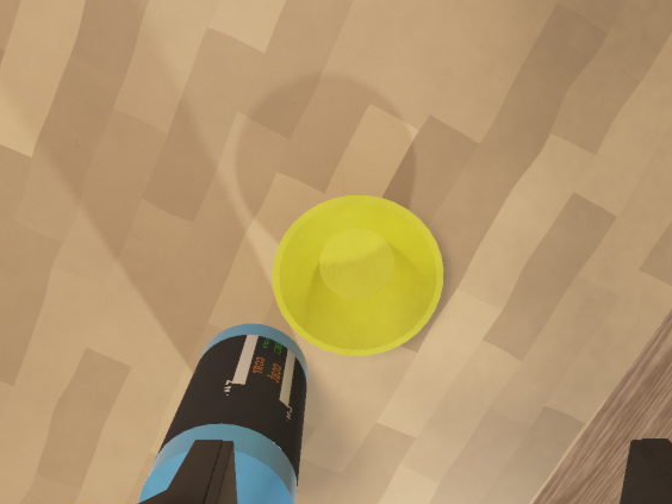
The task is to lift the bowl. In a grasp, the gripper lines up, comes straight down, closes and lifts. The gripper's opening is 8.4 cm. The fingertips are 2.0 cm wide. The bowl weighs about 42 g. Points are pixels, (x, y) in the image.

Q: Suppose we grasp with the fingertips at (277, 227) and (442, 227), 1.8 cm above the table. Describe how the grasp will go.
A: It's held firmly, and lifts cleanly.
